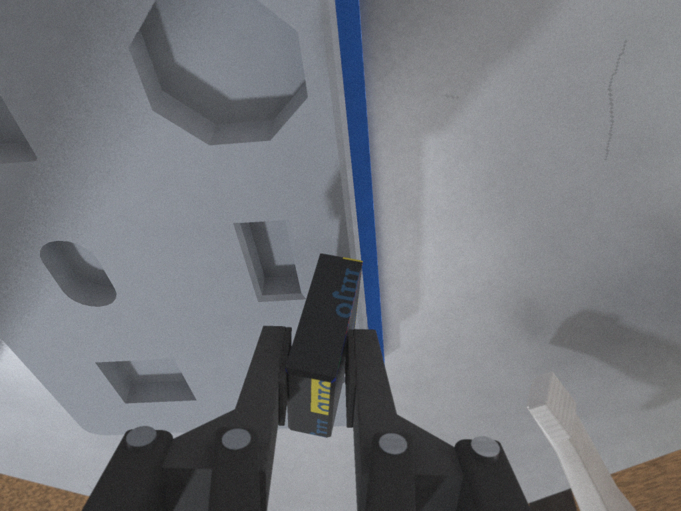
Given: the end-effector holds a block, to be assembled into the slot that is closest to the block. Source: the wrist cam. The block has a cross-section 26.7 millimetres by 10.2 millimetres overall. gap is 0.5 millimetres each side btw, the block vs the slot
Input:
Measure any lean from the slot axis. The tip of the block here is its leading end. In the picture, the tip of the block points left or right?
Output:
right
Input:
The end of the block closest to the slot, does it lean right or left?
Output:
It leans right.
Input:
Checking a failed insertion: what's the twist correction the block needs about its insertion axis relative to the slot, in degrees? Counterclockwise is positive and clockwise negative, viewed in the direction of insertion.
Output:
8°
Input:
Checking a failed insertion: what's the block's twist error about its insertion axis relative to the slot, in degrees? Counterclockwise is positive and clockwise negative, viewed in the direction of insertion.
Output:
-8°
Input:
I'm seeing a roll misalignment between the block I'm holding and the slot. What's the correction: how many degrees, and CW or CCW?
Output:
8° CCW
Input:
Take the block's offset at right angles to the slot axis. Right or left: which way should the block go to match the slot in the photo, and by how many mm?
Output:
Left, 17.7 mm
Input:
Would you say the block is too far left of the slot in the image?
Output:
No
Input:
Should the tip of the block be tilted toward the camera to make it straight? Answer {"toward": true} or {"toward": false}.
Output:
{"toward": false}
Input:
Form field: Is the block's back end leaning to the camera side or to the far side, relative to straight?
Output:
The back end leans 2° to the far side.
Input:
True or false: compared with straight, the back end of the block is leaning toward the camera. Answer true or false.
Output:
false
